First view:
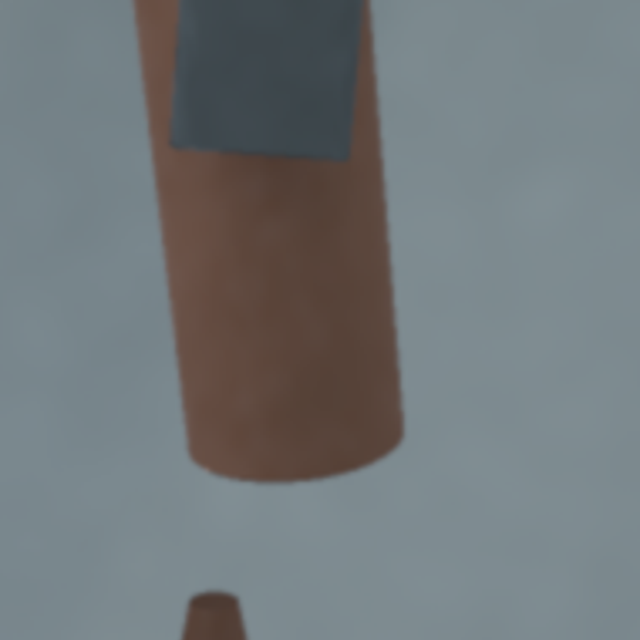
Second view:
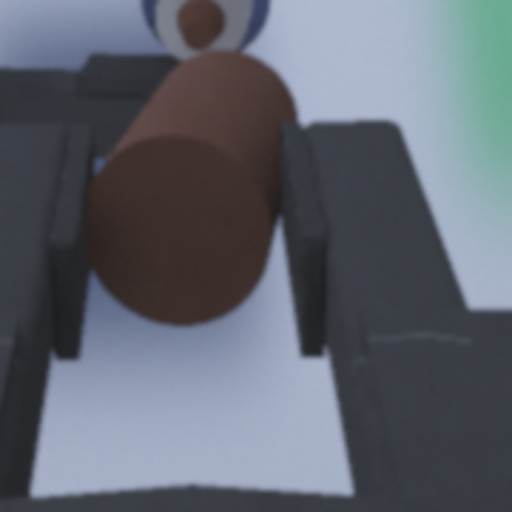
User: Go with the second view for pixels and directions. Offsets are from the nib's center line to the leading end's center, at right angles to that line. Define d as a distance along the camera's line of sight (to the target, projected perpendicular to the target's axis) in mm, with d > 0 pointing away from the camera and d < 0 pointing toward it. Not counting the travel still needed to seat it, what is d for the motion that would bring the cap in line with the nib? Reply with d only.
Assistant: -6.6

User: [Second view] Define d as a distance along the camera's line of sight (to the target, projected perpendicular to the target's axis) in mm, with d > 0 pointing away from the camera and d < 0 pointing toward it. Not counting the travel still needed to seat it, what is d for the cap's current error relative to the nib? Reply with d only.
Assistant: 6.6

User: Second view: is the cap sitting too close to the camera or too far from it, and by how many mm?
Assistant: too far from the camera, 6.6 mm

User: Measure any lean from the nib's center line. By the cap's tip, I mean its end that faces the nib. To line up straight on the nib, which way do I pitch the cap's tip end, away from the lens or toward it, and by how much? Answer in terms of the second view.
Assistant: Toward the lens, 5°

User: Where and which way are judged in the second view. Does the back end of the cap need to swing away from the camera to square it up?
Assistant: Yes

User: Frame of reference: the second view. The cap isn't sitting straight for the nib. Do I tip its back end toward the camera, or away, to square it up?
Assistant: Away

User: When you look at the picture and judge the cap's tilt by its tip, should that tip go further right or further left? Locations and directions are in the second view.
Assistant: The tip should go further left.

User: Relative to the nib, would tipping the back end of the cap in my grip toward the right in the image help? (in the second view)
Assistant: Yes

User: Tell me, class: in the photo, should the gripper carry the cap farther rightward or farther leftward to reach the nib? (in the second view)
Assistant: It should carry it farther leftward.
